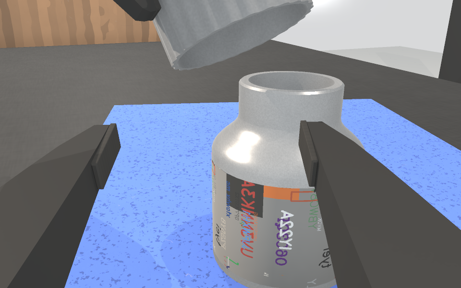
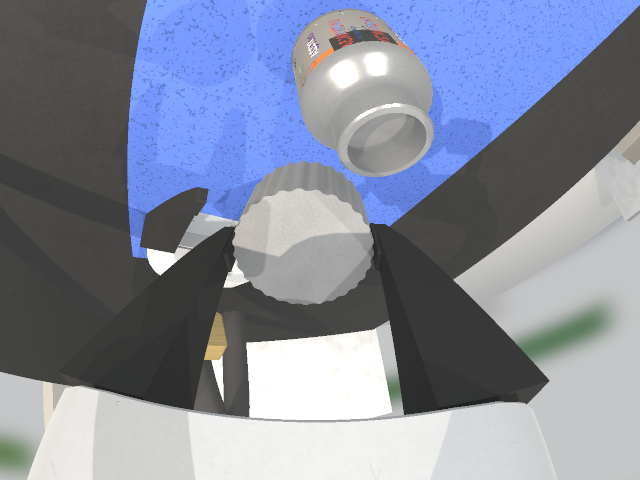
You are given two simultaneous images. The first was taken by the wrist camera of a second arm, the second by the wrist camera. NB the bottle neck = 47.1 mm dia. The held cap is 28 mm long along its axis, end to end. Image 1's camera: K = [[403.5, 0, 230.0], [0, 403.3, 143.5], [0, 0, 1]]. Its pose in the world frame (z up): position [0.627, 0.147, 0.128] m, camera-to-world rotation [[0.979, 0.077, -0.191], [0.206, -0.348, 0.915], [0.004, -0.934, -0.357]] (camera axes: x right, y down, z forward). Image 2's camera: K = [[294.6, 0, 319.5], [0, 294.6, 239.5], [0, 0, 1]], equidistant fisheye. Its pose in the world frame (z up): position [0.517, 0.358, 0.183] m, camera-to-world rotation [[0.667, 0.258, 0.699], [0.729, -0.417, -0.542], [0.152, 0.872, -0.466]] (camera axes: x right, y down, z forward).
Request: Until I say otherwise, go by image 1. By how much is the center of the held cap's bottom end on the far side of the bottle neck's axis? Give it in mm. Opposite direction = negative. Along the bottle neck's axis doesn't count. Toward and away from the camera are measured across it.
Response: -40.4
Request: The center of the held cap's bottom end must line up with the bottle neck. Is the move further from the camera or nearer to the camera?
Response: further
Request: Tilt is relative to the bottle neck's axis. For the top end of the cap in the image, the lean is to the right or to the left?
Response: left
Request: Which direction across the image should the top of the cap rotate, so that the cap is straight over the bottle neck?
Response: Right
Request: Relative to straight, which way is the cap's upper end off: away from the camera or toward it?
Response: Its upper end is off away from the camera.
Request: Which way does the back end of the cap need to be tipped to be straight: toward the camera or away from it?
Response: The back end needs to be tipped toward the camera.
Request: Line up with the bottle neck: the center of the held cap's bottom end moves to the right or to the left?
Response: right
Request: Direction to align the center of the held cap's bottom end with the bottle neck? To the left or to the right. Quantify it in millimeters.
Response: right, 19.6 mm
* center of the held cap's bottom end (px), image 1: (242, 38)
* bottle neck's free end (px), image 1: (291, 80)
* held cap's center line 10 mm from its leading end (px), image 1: (230, 11)
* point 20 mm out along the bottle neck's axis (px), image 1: (293, 34)
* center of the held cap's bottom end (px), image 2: (305, 217)
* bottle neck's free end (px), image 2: (388, 145)
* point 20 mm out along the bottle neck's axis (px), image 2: (401, 178)
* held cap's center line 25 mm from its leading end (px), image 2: (303, 249)
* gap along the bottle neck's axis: 22.4 mm
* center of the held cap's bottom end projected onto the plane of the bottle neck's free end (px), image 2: (300, 178)
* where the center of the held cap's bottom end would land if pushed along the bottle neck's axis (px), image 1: (241, 102)
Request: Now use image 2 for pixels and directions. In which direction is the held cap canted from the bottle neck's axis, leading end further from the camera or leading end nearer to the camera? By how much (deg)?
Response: further, 30°
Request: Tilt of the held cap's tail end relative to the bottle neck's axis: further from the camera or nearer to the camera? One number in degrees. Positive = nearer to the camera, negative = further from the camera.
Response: 30
